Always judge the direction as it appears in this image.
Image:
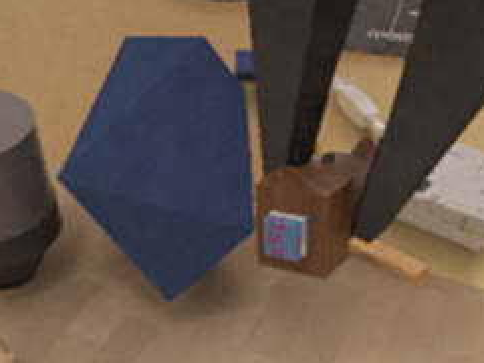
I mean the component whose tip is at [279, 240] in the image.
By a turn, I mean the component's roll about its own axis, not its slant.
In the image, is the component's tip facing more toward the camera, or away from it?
Toward

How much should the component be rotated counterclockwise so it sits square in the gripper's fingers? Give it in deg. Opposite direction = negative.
-16

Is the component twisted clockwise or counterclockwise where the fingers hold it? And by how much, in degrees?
16° counterclockwise
